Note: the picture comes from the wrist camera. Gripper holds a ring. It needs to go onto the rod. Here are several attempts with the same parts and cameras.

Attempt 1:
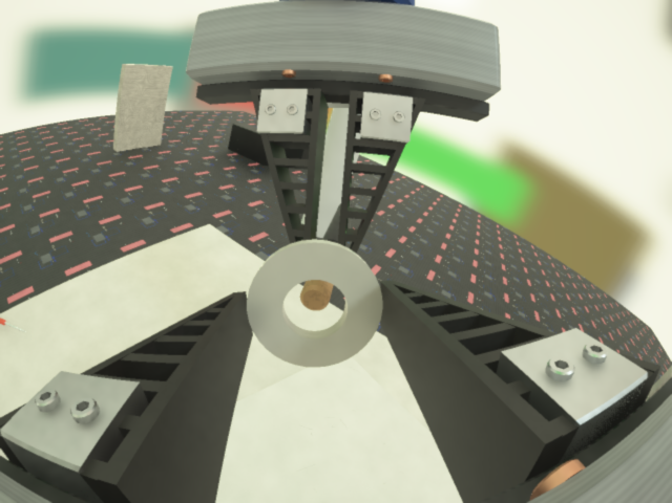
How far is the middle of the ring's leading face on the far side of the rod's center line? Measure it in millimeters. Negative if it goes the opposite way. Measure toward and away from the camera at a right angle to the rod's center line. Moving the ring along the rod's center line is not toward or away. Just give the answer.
-4

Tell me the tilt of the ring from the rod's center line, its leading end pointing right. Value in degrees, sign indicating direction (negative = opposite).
-9

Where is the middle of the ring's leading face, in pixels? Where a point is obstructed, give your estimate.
(314,303)

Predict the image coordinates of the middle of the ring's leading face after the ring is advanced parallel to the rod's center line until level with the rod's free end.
(318,291)

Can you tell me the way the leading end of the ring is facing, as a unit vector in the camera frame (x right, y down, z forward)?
[-0.10, -0.21, 0.97]

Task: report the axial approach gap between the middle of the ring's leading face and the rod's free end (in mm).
8

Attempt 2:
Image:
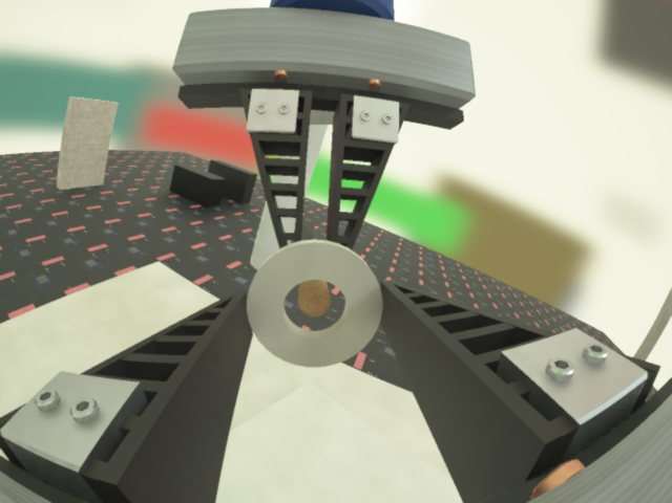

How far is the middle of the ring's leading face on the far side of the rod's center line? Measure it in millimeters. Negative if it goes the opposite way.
0

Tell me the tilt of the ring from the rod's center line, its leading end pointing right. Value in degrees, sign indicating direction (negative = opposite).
0

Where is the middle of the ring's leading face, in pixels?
(314,303)

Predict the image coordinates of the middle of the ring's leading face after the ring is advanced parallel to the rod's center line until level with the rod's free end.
(314,302)

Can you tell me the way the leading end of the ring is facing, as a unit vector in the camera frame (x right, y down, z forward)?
[-0.10, -0.21, 0.97]

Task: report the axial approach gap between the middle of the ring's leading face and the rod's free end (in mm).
1

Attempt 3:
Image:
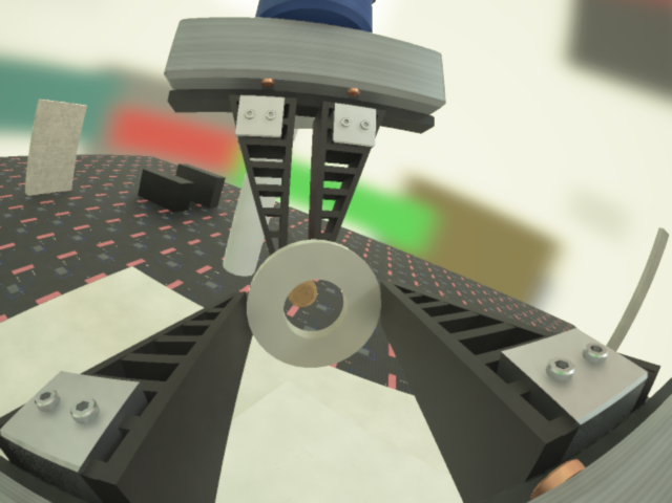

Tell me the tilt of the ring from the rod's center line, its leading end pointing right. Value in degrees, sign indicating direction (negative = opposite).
0

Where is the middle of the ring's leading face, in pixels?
(313,303)

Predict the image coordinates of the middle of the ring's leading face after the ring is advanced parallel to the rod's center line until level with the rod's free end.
(309,293)

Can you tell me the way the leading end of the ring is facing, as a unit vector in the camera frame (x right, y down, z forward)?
[-0.21, -0.20, 0.96]

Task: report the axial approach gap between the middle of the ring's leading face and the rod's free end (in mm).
10

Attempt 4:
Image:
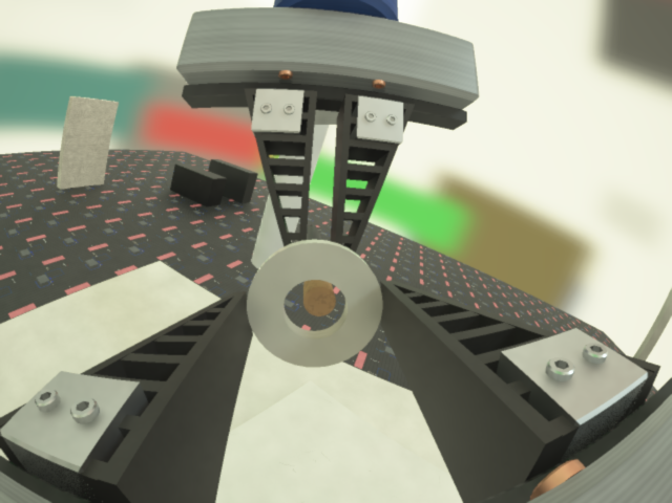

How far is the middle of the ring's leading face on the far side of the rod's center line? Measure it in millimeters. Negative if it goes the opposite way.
-1

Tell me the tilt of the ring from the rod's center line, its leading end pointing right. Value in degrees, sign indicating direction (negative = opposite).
0

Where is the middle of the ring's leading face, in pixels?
(314,303)

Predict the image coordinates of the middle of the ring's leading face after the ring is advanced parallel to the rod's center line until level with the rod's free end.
(314,302)

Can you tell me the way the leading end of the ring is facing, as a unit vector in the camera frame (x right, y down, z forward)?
[-0.10, -0.21, 0.97]

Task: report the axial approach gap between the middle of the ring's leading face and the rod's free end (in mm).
1

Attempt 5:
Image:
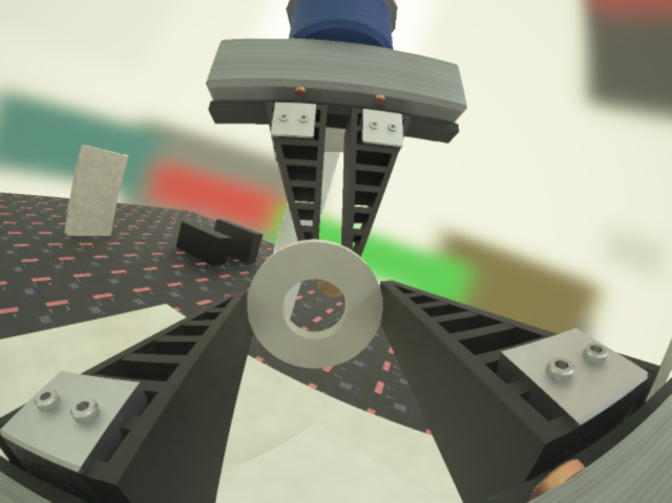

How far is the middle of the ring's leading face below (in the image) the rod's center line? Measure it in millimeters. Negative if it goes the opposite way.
+6

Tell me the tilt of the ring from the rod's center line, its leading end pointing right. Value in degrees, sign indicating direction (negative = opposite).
+1

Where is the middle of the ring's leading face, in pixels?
(314,304)

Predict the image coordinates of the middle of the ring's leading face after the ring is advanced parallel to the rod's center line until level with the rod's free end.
(314,302)

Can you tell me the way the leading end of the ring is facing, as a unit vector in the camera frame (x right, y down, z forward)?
[-0.07, -0.17, 0.98]

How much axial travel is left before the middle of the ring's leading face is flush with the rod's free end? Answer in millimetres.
Hard to tell from nearly end-on: roughly 1 to 12 mm. A look from the side would settle it.

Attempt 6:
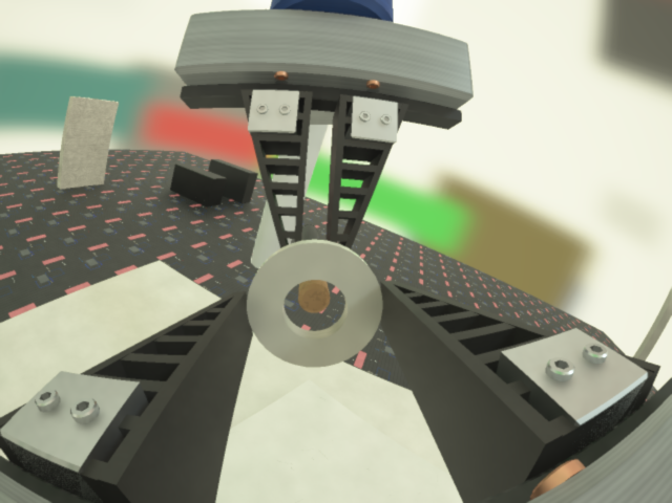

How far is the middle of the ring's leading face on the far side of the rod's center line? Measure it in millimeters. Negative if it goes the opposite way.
0

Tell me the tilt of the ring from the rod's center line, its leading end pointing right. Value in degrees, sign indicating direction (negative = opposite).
0

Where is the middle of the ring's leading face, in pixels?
(314,303)

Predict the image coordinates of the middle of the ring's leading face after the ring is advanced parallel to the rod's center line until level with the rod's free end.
(314,300)

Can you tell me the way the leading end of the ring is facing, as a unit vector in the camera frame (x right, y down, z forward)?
[-0.10, -0.21, 0.97]

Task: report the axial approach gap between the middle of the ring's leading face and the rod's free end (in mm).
3

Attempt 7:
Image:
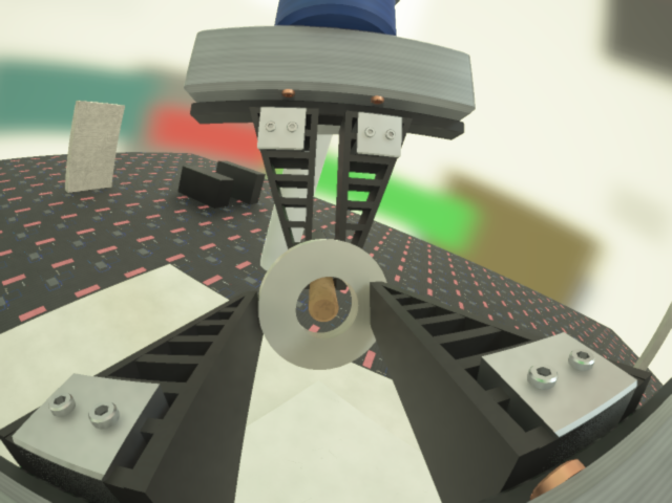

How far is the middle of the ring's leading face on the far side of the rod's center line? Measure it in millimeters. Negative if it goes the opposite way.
-5

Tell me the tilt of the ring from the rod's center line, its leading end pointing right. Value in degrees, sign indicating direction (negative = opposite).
-14

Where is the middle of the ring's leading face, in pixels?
(323,304)

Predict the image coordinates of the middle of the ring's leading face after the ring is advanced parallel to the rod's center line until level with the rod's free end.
(322,295)

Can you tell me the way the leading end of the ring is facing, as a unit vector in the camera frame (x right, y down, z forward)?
[-0.30, -0.08, 0.95]

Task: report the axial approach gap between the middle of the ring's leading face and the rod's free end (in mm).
8
